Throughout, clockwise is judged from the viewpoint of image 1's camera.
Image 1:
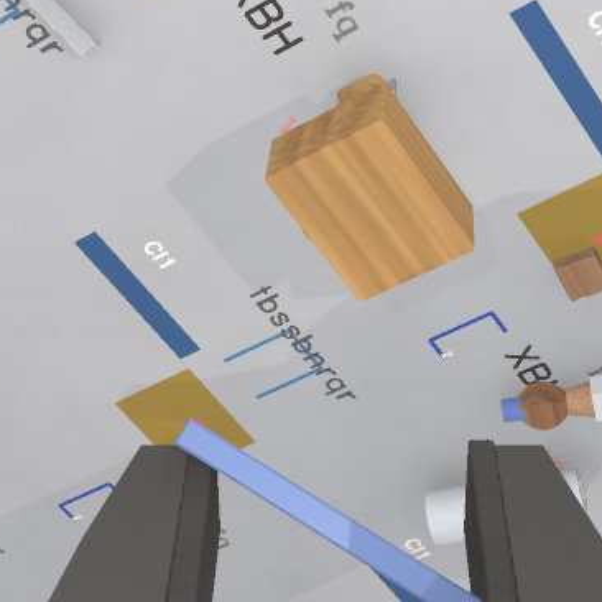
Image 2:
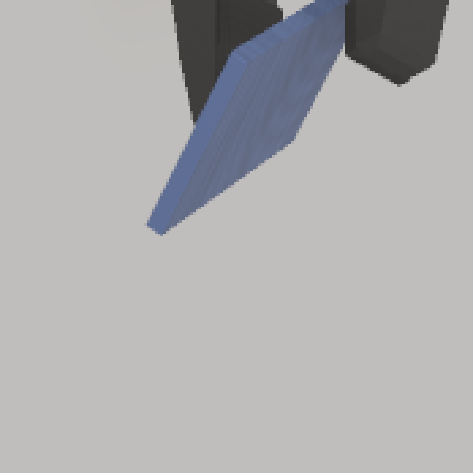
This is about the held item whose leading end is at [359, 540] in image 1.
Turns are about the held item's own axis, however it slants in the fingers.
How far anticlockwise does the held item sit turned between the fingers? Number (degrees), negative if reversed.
-31.1

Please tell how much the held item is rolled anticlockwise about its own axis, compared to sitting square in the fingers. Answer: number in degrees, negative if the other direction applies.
-31.1

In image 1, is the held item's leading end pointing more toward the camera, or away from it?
Away
